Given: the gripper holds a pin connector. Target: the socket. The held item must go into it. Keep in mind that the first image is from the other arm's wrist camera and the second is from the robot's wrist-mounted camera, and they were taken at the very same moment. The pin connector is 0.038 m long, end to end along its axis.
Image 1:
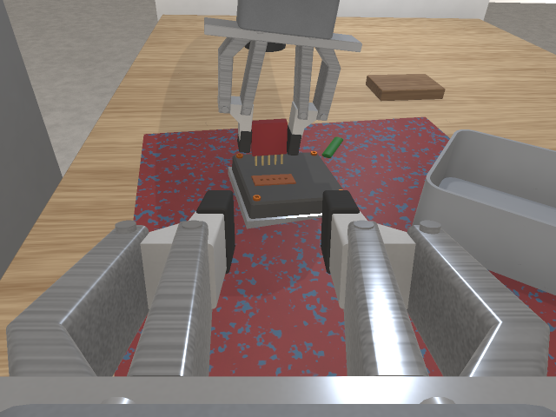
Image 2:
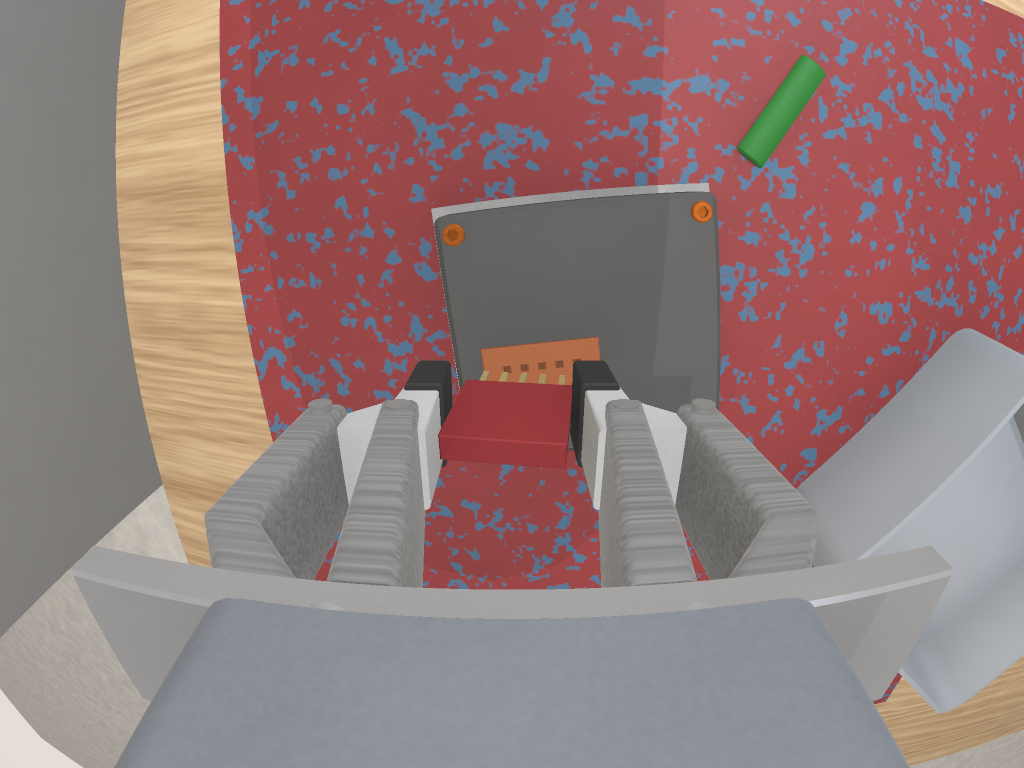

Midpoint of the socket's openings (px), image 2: (541, 366)
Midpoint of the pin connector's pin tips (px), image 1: (268, 164)
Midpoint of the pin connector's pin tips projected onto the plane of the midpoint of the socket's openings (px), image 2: (524, 360)
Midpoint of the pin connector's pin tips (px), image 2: (524, 375)
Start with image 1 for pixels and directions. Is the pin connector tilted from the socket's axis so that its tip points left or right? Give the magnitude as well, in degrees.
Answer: 5.3° right
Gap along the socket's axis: 12.3 mm
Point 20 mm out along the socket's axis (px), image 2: (543, 392)
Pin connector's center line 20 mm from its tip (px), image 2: (513, 411)
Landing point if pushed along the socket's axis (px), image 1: (267, 177)
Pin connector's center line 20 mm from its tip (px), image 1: (269, 142)
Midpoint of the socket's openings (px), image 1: (273, 178)
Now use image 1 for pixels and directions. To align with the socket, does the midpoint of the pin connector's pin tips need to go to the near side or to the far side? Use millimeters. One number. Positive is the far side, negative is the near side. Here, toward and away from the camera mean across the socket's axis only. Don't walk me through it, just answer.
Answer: -0.7
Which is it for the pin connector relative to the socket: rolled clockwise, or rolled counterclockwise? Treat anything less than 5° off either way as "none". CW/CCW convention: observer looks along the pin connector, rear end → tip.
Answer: Clockwise
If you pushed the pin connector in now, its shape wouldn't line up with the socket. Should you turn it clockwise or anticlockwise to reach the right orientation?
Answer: Turn it anticlockwise.
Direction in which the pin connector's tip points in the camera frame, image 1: [-0.02, 0.76, 0.65]
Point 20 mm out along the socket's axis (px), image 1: (276, 157)
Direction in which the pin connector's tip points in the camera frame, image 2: [0.14, -0.43, 0.89]
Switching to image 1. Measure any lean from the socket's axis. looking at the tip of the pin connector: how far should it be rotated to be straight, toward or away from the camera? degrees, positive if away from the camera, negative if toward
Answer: -5.5°
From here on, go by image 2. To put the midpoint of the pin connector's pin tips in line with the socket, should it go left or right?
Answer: Right
